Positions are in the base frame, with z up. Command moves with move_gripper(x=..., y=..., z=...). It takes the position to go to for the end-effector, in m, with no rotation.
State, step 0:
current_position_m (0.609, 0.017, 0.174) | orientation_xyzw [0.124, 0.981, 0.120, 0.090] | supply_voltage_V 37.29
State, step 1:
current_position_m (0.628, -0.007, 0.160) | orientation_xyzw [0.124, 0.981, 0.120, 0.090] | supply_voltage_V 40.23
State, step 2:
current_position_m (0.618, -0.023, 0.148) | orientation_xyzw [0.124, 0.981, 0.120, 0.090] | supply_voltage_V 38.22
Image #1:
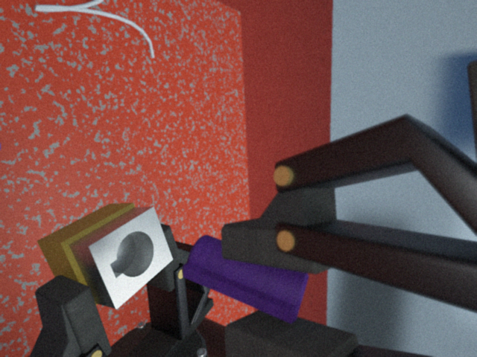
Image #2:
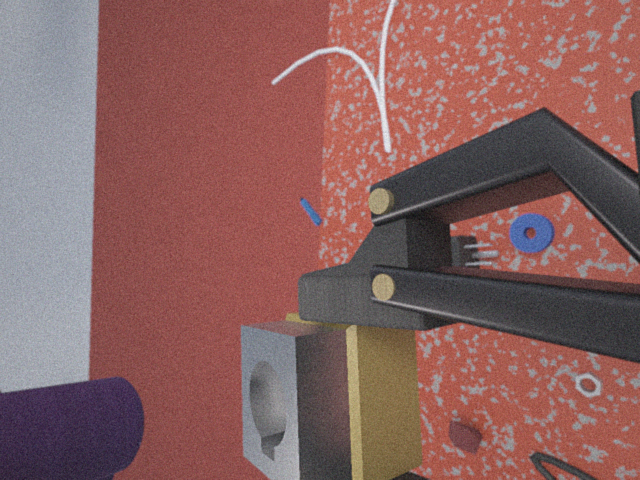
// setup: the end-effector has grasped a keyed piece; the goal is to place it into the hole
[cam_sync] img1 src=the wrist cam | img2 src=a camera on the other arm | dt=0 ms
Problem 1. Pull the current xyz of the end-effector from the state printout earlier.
(0.618, -0.023, 0.148)
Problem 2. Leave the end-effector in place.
move_gripper(x=0.618, y=-0.023, z=0.148)
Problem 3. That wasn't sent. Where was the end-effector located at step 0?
(0.609, 0.017, 0.174)
